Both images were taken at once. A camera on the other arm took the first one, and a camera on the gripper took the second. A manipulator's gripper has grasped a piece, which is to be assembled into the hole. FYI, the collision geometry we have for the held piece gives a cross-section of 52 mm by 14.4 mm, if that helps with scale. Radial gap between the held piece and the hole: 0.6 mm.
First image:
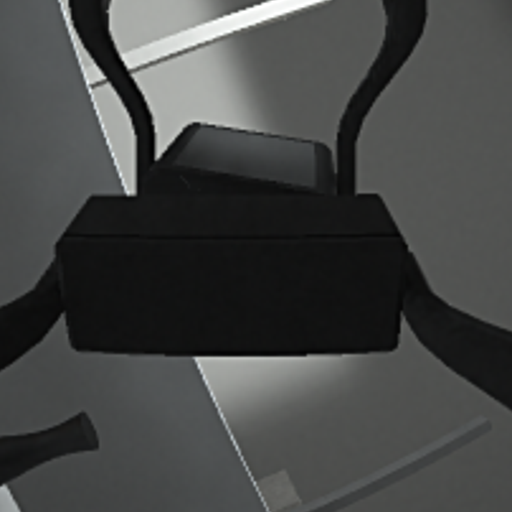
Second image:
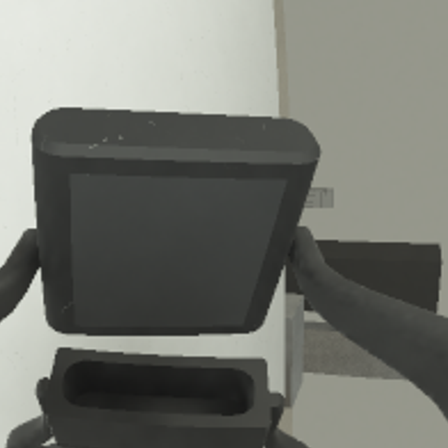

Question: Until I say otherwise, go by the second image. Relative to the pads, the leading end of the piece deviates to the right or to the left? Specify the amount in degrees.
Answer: 8° left
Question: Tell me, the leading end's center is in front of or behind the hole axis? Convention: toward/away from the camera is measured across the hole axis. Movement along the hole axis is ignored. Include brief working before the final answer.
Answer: The second image: leading end at [156, 315], hole at [158, 388]
The first image: leading end at [237, 209], hole at [234, 247]
Let g be the gap along the axis, d the offset away from the second image's camera, and s the offset to the right in the second image
s ≈ 0.0 mm
In the second image it looks 17.6 mm out along the axis: 0.5 g + 0.87 d = 17.6
In the first image it looks 9.8 mm out along the axis: 0.43 g - 0.9 d = 9.8
Solving: g = 29.6 mm, d = 3.2 mm
Final answer: behind
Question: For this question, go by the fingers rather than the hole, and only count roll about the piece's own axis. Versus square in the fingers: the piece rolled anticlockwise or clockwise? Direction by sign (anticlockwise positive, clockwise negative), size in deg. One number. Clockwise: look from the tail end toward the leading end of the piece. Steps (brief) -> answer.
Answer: Across its leading end, its midline runs from [52, 313] to [256, 312]
Square in the fingers, that would run from [53, 304] to [258, 321]
So it's rolled about 6° anticlockwise
Final answer: 6
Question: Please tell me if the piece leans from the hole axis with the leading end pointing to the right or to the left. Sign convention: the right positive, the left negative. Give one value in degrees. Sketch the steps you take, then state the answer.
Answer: Leading end at [156, 315]
50 mm back along its center line: [179, 141]
If it were straight, that would be at [153, 139]
The difference has a component of 25.8 px to the right
At about 5.65 px/mm, that's 25.8 / 5.65 = 4.6 mm
Its tail end leans asin(4.6 / 50) = 5° that way, so its leading end points to the left
Final answer: -5
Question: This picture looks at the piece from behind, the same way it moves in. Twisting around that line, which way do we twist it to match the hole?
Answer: Clockwise.
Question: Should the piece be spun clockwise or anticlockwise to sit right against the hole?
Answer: clockwise
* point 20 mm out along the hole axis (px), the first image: [237, 211]
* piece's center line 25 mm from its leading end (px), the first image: [247, 177]
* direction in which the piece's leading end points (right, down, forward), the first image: [-0.05, 0.25, -0.97]
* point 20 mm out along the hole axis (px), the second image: [157, 349]
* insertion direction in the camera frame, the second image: [-0.04, 0.85, 0.53]
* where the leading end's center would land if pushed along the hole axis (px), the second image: [158, 378]
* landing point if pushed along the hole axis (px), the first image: [233, 261]
